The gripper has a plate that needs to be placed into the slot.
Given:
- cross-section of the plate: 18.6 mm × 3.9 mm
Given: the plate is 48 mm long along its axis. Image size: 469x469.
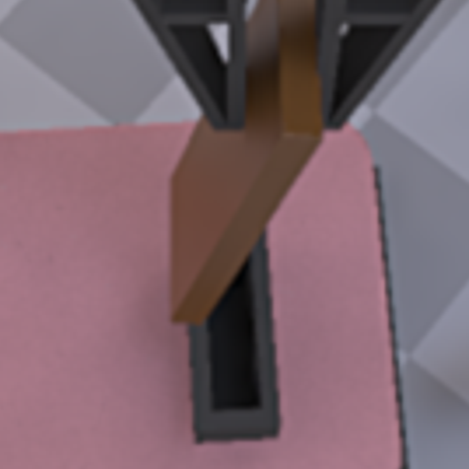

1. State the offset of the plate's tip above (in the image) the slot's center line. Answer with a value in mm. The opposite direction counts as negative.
7.1

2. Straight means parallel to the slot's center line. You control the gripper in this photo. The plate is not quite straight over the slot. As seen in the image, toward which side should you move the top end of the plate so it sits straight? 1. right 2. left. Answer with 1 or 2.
2

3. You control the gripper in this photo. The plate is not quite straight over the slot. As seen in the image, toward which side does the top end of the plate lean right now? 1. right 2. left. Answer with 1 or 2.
1

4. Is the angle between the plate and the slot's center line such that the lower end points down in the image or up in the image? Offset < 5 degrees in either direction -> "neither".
down

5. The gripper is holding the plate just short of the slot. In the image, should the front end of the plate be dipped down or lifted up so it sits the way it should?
up

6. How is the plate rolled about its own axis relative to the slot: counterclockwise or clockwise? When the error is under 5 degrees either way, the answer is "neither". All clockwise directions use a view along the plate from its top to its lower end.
neither

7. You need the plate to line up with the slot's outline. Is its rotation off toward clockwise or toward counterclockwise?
It's off toward clockwise.

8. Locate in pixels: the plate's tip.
[184, 251]

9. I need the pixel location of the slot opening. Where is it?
[231, 326]

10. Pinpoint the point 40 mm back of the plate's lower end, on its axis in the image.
[275, 89]

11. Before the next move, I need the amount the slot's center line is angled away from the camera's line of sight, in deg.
14 degrees

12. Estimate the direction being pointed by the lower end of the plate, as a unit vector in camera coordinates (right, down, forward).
[-0.24, 0.41, 0.88]

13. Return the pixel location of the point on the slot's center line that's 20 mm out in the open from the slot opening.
[233, 283]

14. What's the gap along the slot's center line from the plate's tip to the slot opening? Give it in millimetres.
Unclear from nearly end-on: probably 0 to 19 mm. A look from the side would settle it.

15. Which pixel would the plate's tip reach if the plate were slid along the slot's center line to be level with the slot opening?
[185, 271]
